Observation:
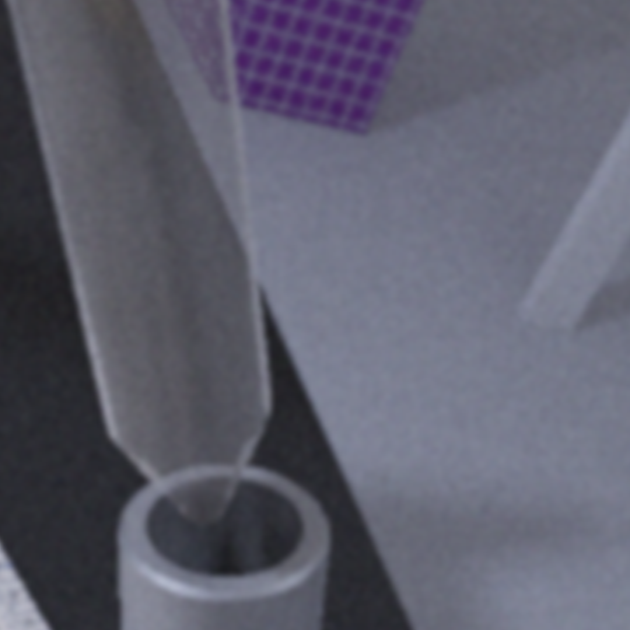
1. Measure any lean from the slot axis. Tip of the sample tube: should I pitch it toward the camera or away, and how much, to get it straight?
Toward, 7°

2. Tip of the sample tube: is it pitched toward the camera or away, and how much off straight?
Away, 7°

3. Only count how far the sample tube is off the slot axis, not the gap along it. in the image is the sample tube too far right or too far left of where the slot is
too far left

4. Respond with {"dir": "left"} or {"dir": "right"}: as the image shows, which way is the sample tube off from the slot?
{"dir": "left"}

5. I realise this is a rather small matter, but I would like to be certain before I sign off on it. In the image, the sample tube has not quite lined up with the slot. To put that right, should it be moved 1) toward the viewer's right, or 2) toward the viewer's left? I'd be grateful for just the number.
1

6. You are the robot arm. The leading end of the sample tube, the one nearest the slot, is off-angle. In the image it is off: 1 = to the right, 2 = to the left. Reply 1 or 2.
1

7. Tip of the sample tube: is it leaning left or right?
Right.

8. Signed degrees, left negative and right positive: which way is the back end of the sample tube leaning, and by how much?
-8°
